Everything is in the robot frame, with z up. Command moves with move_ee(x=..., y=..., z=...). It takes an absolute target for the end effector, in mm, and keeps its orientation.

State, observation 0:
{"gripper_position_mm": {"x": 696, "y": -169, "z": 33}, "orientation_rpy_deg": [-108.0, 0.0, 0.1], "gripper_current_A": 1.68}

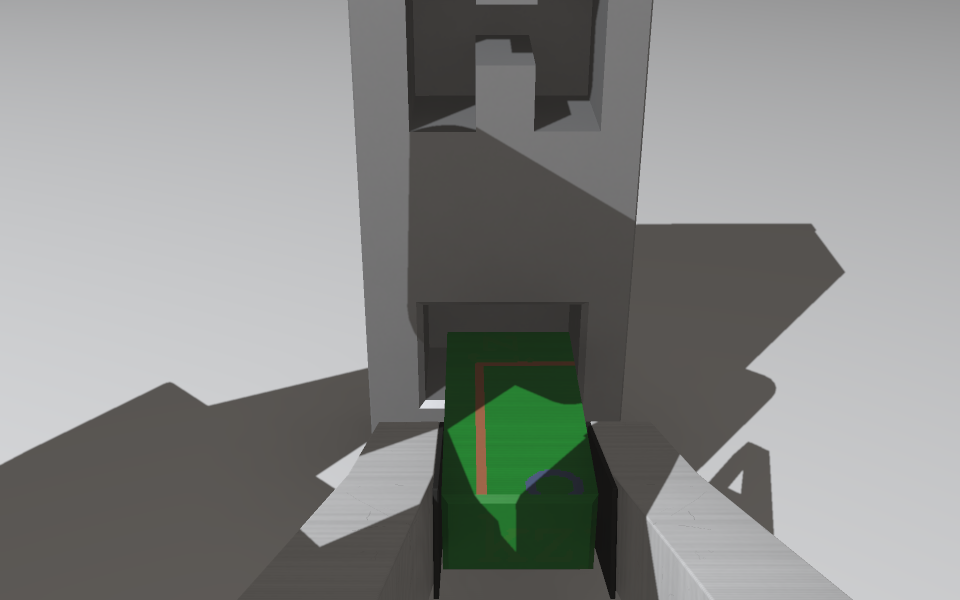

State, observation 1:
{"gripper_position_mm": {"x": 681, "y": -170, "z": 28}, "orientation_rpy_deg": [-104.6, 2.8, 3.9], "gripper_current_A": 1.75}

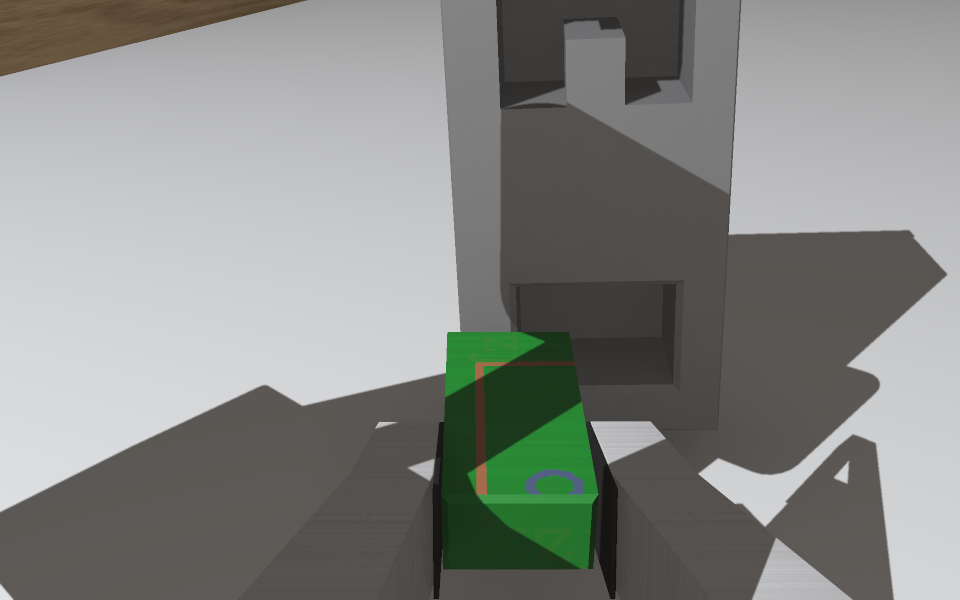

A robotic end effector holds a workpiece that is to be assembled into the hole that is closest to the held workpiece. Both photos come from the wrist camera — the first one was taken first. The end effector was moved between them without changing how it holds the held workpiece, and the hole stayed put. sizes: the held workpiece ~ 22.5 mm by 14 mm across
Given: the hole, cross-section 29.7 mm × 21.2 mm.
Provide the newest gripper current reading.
1.75 A
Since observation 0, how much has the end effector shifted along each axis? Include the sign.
{"x": -15, "y": -1, "z": -5}
